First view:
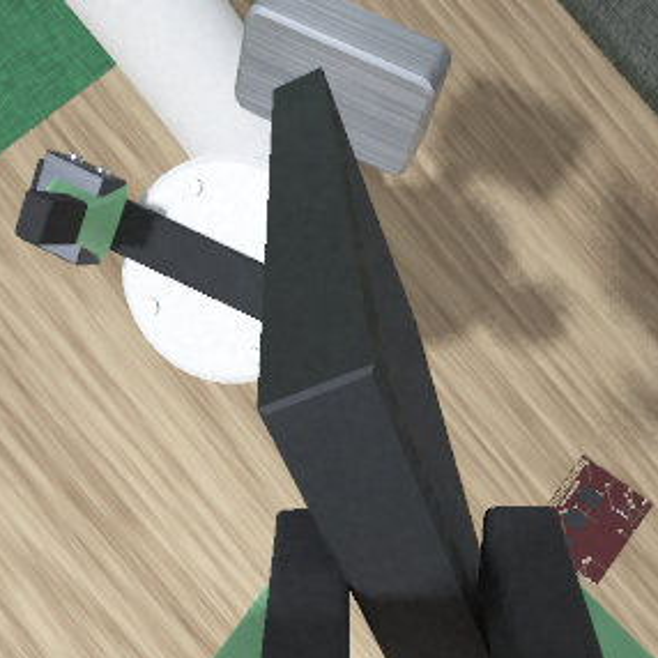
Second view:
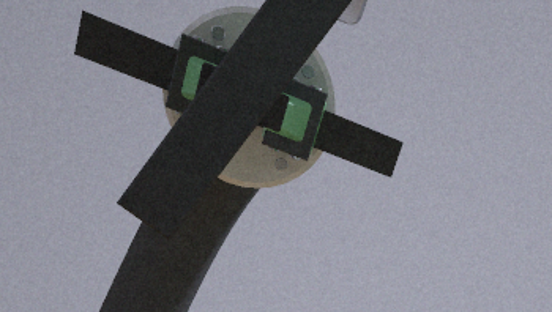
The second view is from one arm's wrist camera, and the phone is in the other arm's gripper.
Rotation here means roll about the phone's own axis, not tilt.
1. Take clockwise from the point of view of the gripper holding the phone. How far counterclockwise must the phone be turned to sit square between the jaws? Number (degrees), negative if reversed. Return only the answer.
-21

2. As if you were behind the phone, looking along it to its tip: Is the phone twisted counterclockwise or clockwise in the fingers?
counterclockwise

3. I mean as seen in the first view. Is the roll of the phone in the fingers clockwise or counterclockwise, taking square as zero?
counterclockwise

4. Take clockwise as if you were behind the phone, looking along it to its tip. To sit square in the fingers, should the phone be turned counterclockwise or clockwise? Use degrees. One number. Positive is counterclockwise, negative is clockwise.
-21
